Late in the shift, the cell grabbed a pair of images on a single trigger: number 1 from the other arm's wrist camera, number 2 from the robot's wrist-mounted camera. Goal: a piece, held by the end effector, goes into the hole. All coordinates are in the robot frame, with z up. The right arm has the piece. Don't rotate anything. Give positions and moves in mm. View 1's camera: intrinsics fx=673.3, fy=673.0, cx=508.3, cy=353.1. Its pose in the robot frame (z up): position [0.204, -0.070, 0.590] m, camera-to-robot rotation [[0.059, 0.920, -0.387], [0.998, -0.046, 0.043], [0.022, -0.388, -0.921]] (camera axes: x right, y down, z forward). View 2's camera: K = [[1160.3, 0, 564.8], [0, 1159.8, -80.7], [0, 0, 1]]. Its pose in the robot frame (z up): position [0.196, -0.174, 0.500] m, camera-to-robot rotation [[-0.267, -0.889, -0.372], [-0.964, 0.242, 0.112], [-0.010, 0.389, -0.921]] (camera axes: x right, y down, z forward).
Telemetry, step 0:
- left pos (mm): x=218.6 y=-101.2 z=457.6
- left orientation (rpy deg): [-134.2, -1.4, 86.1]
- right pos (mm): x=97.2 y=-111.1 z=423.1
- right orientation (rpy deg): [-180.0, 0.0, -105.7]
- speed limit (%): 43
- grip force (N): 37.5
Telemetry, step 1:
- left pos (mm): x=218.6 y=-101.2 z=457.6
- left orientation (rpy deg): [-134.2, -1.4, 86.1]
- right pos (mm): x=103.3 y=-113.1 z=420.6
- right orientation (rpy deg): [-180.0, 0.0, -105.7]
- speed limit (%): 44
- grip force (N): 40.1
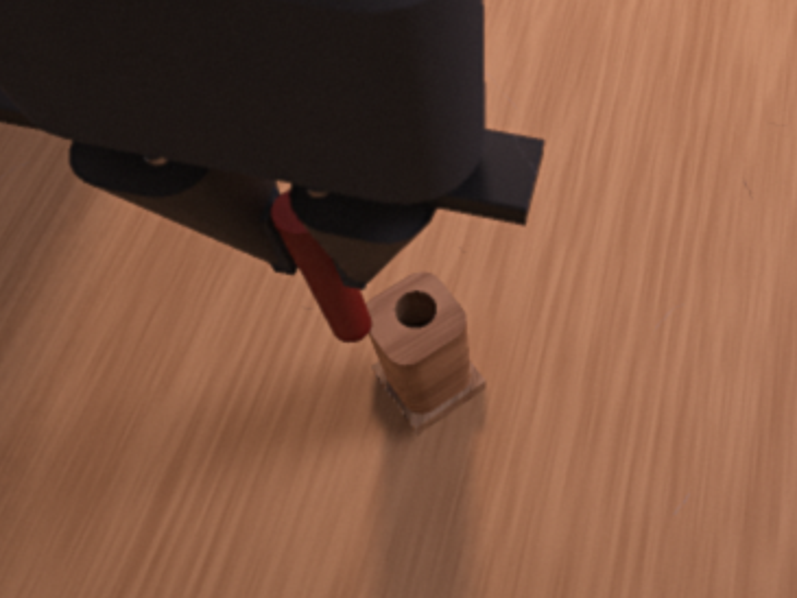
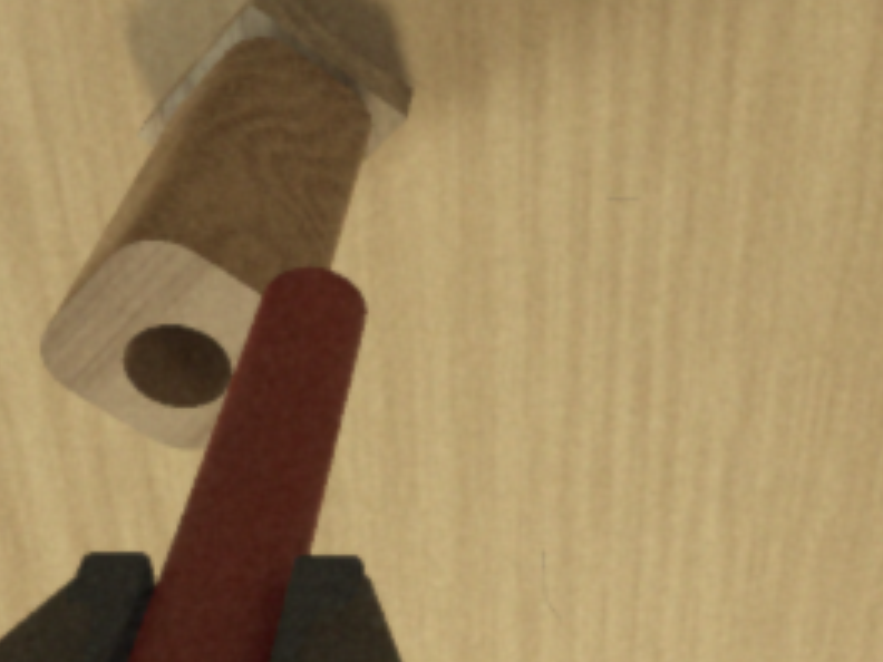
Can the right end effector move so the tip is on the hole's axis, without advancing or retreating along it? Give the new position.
x=98.1 y=-91.3 z=420.6

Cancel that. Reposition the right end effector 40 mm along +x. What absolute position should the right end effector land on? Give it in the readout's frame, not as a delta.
x=143.3 y=-113.1 z=420.6
